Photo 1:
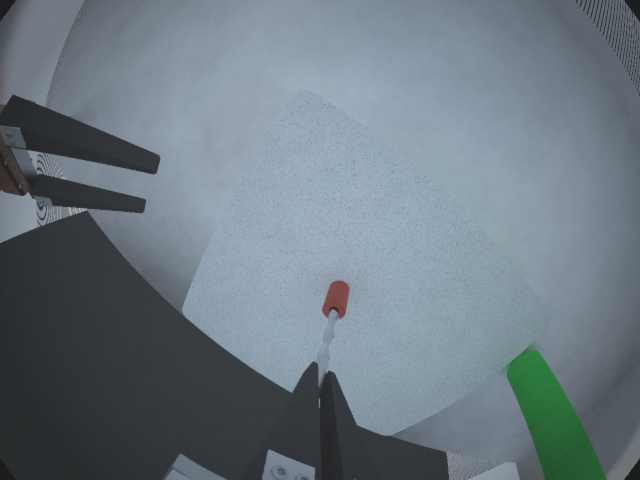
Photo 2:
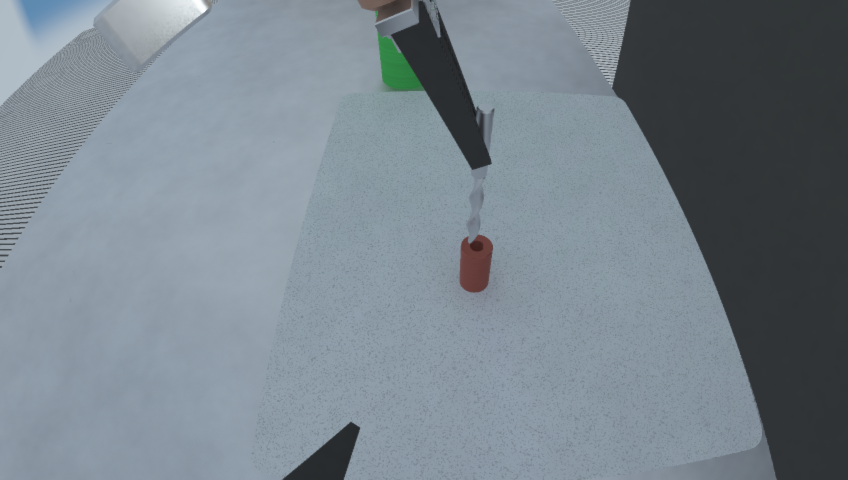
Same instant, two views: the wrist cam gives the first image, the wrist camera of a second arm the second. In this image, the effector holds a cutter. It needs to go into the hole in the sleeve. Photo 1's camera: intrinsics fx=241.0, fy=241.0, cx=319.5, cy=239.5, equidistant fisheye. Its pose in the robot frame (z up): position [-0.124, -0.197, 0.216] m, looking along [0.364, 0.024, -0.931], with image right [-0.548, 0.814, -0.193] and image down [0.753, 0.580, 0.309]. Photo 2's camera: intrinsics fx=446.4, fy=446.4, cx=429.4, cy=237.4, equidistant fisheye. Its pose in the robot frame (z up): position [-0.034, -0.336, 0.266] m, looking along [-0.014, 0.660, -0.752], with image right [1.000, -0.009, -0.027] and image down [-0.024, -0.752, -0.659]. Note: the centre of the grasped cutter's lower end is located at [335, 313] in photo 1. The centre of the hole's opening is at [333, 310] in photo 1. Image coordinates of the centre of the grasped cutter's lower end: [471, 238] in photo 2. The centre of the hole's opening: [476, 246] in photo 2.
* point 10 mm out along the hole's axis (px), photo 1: [332, 317]
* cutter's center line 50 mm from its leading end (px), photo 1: [323, 355]
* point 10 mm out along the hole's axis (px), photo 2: [477, 236]
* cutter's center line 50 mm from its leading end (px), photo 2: [478, 180]
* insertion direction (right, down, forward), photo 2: [0.03, 0.66, 0.75]
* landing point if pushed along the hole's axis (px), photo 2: [471, 246]
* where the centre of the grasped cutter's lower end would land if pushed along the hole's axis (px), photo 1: [336, 308]

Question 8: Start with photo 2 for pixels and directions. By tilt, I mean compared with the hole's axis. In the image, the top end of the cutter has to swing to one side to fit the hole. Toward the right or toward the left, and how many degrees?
Toward the left, 2°

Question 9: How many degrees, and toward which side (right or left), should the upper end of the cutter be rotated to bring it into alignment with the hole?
2° to the left

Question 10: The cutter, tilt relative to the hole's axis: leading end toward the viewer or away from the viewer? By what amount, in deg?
toward, 1 degree

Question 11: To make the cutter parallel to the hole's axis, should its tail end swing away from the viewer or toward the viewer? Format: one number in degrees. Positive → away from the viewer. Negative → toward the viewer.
-1

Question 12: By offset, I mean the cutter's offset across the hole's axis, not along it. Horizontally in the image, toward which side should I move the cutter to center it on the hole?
The right.

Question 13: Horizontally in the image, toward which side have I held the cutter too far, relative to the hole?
The left.
